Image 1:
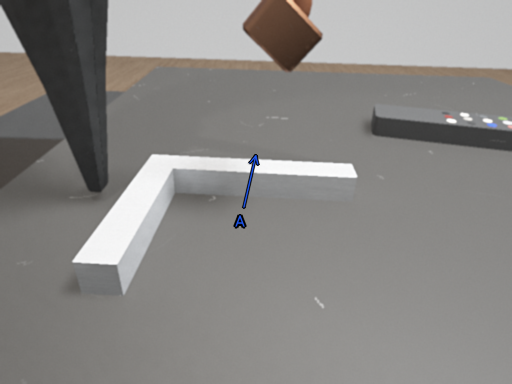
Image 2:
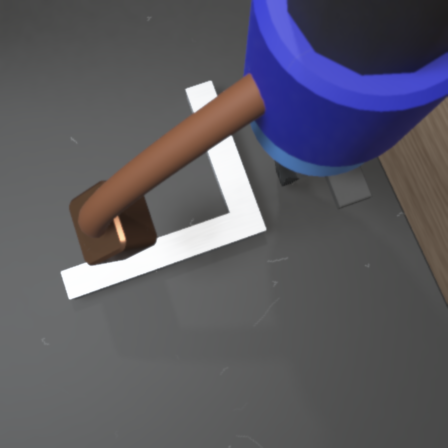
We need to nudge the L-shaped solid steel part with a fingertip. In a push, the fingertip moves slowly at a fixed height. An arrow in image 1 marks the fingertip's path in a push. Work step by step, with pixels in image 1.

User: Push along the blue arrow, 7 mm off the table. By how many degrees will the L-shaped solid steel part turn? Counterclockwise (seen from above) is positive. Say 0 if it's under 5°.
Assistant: Center of mass: (209, 192)
Path: (243, 207) to (255, 155)
Looking along the push, its line passes 21 mm right of the center of mass.
Pushing on the right turns it counterclockwise.
Answer: 23
